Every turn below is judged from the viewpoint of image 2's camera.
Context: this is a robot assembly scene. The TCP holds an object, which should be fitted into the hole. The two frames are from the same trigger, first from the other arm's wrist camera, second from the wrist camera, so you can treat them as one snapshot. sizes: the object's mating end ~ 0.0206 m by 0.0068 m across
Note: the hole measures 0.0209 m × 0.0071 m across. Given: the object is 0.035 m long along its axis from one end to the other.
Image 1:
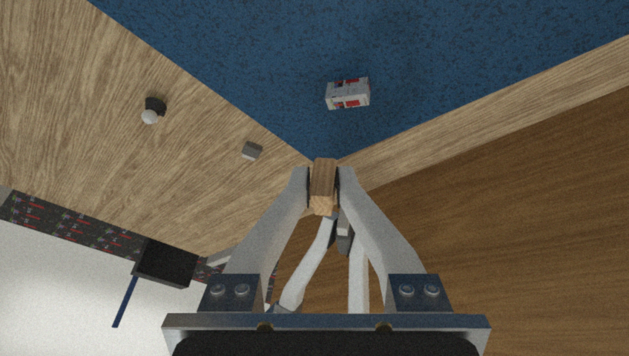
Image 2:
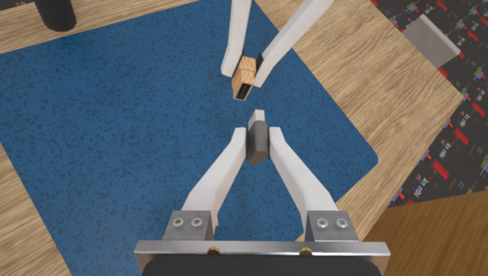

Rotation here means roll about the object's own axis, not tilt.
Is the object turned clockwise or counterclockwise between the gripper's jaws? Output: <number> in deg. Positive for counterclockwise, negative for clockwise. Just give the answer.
-17
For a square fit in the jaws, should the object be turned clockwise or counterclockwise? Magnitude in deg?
counterclockwise, 17°
